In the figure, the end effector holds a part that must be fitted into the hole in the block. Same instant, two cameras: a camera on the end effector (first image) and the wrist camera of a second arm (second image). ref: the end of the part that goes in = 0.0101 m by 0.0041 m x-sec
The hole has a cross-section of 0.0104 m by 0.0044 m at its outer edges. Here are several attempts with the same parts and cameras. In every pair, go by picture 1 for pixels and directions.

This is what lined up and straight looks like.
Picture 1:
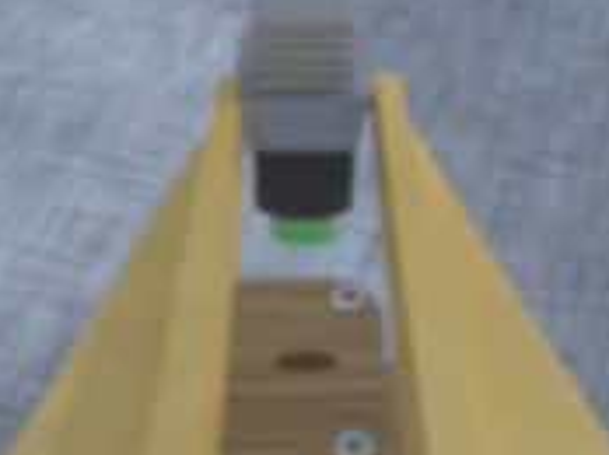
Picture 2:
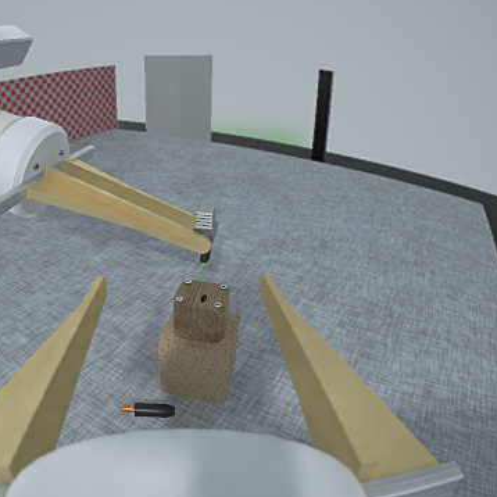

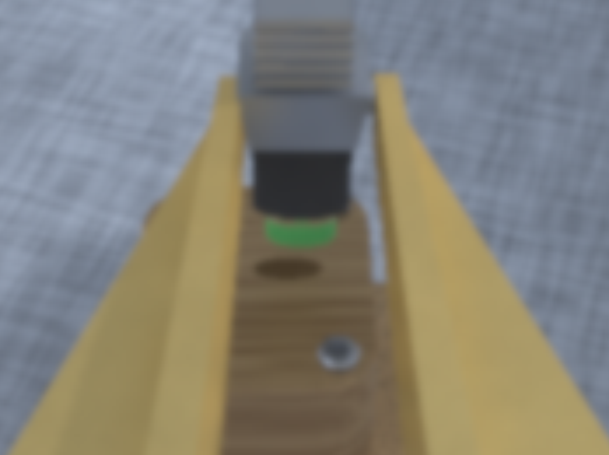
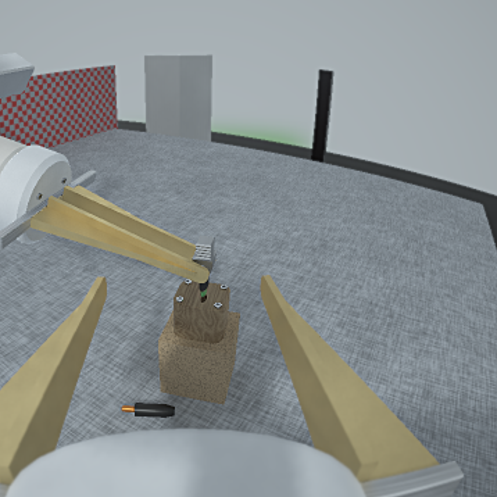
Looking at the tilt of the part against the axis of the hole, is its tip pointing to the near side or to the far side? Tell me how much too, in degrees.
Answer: 0°
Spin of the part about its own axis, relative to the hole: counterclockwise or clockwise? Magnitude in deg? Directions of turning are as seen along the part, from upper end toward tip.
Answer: 0°
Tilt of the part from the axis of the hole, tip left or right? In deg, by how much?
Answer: 1° left
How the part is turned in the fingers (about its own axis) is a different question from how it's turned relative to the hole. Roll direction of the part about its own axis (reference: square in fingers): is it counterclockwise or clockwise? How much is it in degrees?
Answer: 0°
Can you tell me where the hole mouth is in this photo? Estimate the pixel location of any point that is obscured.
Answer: [288, 268]
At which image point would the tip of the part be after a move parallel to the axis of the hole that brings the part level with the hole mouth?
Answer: [300, 267]
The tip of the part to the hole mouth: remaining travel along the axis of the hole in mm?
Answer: 6.4 mm

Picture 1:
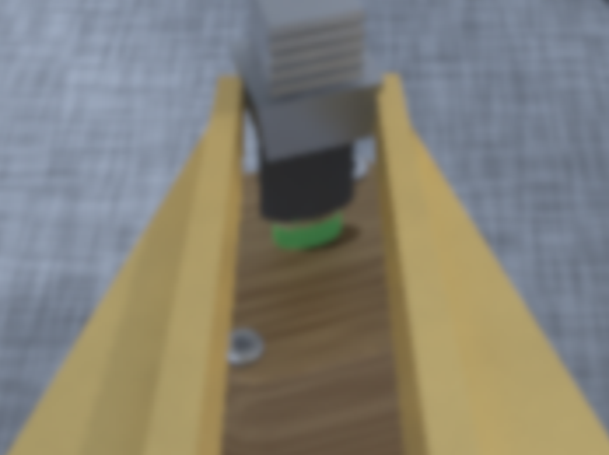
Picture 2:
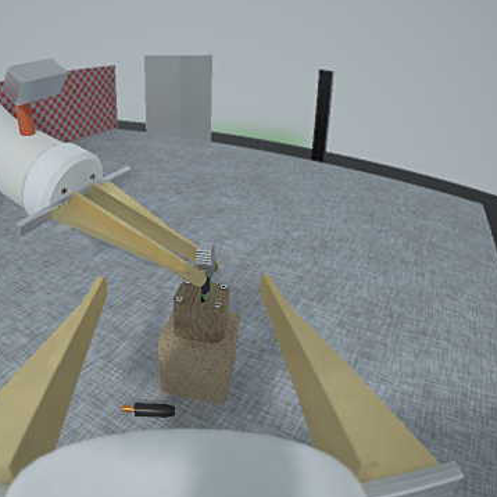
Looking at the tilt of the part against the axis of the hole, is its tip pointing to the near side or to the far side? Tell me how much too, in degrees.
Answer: 1° to the far side
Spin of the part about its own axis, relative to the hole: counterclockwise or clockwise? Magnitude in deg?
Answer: 1° counterclockwise
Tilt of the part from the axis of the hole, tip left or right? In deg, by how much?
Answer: 2° left
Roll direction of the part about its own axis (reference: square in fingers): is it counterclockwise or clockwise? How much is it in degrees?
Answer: 17° counterclockwise
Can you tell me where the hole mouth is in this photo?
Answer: [328, 237]
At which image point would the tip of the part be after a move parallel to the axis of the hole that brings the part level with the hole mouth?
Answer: [307, 237]
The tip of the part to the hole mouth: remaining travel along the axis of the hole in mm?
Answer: 0.3 mm

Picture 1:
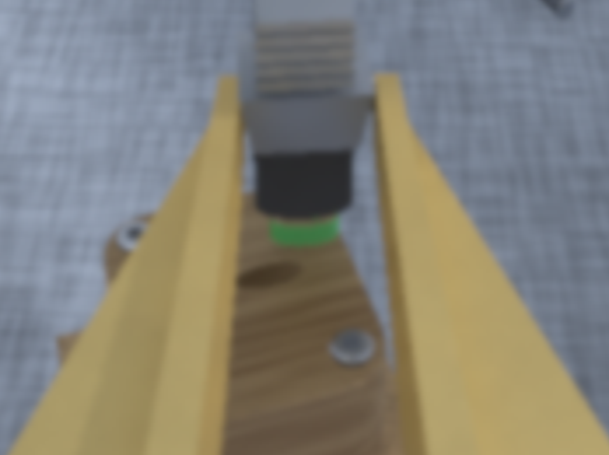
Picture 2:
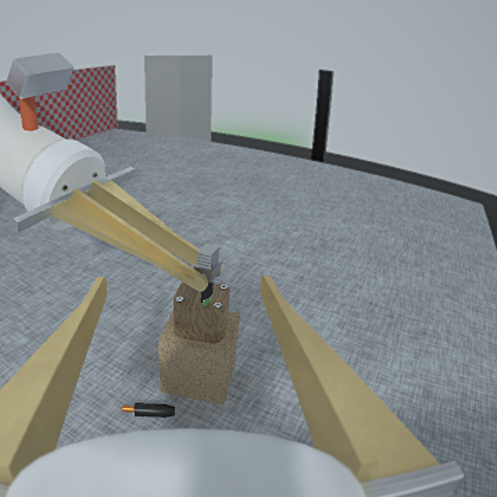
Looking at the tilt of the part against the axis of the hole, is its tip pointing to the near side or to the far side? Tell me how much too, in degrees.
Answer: 1° to the far side
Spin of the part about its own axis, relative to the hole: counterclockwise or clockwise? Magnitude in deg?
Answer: 13° clockwise
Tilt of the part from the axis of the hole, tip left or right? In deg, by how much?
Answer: 0°
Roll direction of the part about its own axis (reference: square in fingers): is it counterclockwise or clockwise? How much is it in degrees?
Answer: 4° counterclockwise
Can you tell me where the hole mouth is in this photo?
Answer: [269, 275]
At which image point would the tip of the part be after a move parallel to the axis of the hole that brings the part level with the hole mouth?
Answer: [304, 246]
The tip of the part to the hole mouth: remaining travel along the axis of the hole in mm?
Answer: 2.3 mm
